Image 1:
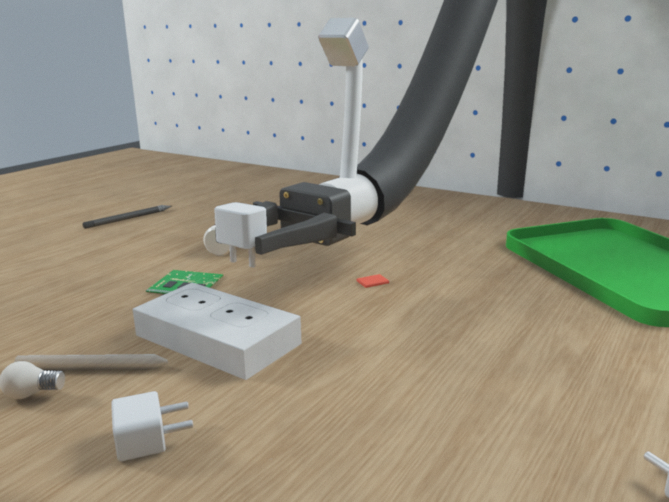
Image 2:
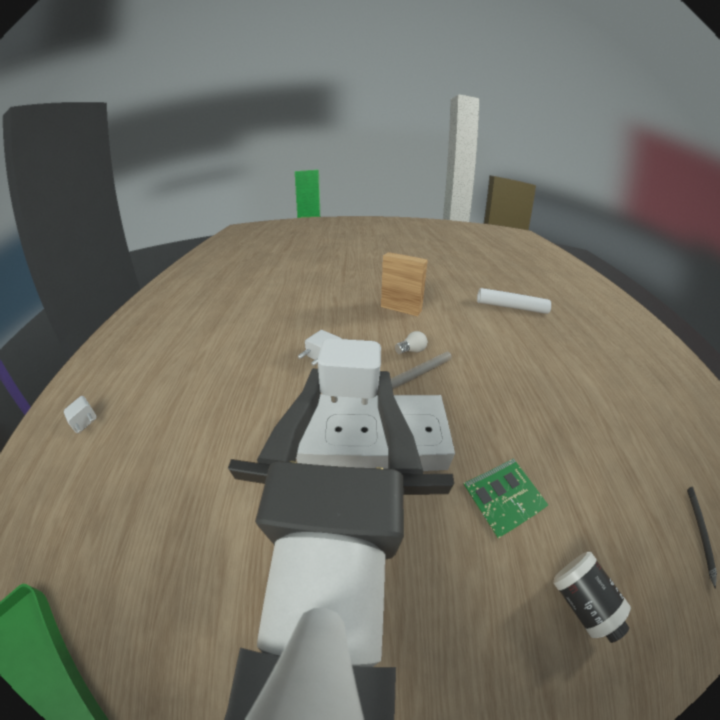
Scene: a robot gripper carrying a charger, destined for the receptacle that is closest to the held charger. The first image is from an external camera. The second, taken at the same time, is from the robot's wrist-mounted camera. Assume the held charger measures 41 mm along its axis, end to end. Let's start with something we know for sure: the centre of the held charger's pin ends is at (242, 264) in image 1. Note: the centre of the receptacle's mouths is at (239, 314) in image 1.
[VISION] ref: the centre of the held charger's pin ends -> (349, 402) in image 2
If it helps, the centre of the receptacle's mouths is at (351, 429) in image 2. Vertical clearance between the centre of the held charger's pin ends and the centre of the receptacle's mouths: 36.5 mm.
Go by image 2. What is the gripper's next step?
Tilt the charger's rear end 3.3° further from the camera, pivoting on its tip. Roll it 2.4° anticlockwise, as seen from its rear end. Shift the charger 0.8 mm to the right and 7.0 mm further from the camera. Then push it straight in.
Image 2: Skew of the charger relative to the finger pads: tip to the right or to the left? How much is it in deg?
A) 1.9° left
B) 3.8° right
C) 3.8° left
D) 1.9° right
A
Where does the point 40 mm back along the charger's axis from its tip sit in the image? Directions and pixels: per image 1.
(240, 208)
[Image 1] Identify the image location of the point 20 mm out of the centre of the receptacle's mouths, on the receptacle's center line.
(237, 288)
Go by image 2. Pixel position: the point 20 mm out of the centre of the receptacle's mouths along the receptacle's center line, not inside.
(350, 411)
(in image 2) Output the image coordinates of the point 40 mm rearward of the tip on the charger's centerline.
(350, 352)
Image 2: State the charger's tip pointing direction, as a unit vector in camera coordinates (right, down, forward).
[-0.03, 0.76, 0.65]
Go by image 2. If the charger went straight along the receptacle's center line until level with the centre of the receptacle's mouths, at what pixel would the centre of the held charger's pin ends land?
(350, 437)
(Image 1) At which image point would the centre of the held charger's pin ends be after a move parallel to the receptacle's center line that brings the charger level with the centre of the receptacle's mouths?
(246, 311)
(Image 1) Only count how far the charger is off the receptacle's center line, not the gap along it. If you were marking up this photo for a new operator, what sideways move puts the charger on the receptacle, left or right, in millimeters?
Left, 5.2 mm
